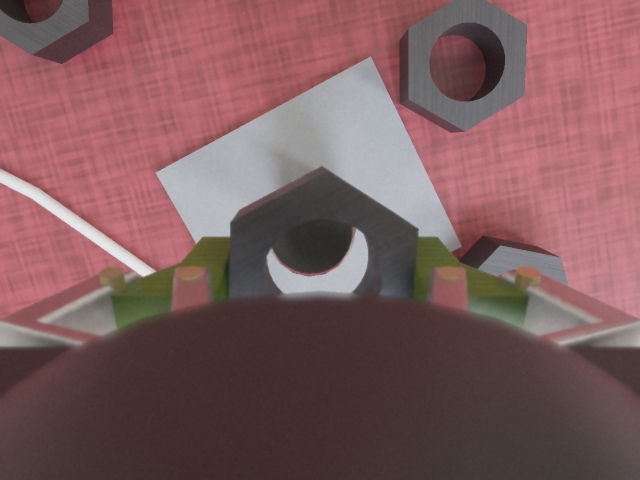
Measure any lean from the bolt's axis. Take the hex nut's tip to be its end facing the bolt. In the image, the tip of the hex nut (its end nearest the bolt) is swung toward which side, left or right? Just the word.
left
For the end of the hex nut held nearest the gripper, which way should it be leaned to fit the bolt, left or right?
left
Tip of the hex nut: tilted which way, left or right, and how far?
3° to the left
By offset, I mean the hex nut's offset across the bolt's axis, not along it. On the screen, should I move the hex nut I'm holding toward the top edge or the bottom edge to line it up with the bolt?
top
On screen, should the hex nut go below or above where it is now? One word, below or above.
above
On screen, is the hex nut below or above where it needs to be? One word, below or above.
below
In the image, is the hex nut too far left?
No
